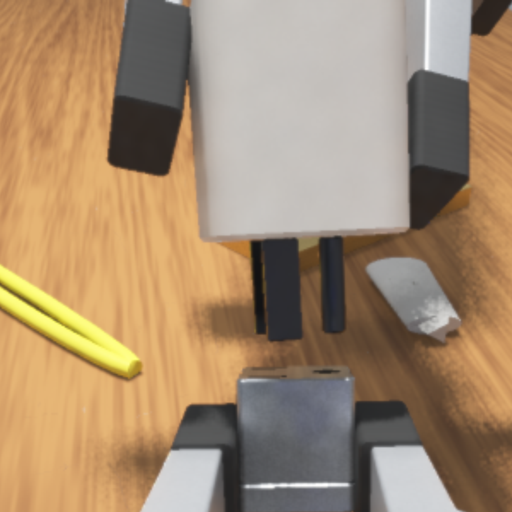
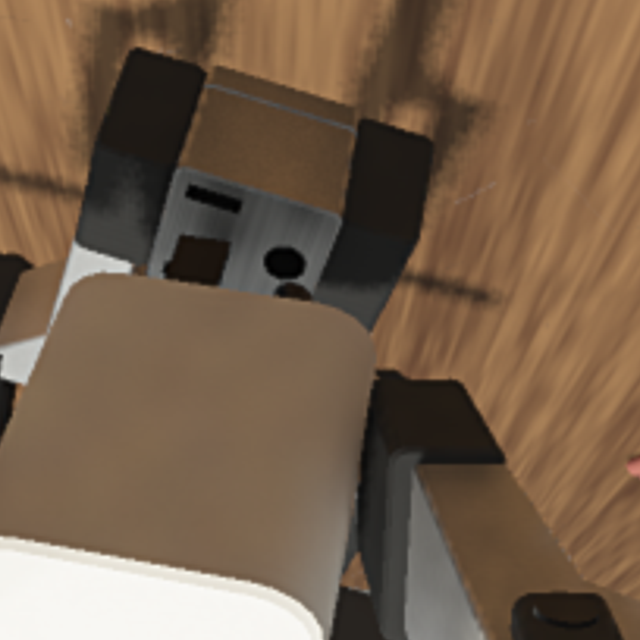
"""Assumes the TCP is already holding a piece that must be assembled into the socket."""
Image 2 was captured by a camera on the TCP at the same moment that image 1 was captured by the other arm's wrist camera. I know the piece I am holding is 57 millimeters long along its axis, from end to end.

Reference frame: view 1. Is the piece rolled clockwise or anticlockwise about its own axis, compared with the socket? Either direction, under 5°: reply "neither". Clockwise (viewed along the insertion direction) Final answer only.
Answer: Anticlockwise
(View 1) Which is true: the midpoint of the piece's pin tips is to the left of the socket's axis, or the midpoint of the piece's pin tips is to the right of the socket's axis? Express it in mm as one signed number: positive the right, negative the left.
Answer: 1.8
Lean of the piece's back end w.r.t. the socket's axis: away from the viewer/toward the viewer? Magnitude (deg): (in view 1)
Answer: 2° toward
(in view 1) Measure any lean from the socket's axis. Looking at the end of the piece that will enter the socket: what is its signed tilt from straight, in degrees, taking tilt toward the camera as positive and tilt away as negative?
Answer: -2°
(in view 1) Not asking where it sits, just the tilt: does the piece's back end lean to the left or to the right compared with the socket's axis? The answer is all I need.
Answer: Left
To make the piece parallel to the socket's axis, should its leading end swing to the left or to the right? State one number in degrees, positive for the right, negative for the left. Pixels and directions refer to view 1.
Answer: -2
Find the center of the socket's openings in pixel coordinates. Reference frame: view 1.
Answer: (295, 372)
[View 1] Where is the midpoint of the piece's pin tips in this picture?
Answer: (304, 334)
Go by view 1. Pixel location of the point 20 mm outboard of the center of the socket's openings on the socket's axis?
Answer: (293, 264)
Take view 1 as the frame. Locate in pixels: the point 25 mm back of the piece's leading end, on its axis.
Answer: (297, 197)
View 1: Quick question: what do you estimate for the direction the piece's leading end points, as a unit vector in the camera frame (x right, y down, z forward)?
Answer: [0.05, 0.98, 0.21]
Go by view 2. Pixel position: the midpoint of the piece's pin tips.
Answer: (246, 287)
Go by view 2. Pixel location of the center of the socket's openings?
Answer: (240, 249)
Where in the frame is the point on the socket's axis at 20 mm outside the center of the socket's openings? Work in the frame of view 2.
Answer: (213, 354)
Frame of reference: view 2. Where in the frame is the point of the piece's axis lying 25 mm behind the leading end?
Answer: (202, 432)
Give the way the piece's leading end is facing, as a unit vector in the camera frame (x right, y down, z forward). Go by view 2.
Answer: [0.23, -0.68, 0.70]
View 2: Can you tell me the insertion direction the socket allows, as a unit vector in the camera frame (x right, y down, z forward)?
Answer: [0.19, -0.67, 0.72]
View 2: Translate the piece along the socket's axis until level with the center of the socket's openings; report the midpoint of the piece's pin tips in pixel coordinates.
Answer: (254, 252)
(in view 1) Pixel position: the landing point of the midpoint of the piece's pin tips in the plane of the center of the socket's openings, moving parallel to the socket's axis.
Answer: (304, 371)
